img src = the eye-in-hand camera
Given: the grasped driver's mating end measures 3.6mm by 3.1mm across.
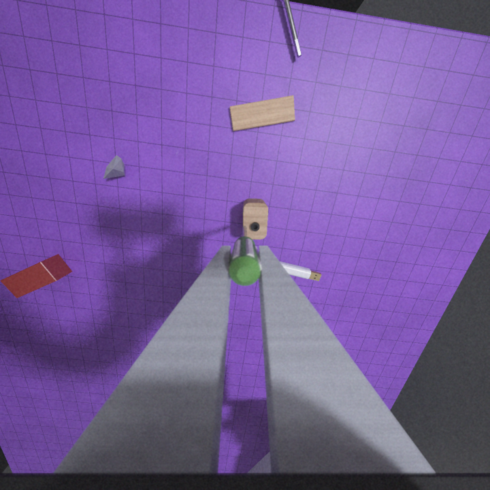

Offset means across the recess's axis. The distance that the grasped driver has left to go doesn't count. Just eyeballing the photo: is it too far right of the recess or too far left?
It's too far left.
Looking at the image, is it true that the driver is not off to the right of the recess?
Yes
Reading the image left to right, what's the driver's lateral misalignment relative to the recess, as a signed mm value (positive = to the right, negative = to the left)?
-9 mm
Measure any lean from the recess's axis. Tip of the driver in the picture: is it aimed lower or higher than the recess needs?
lower
